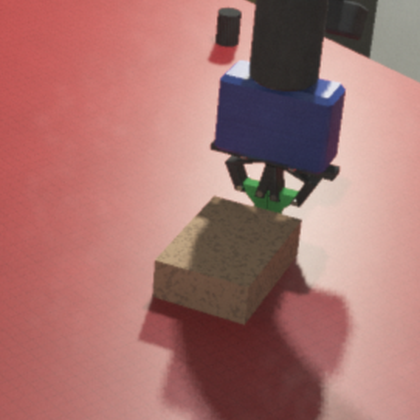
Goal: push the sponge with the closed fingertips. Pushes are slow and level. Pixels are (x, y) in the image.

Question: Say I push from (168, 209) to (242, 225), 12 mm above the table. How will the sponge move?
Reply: It slides, and turns clockwise by about 35° (seen from above).
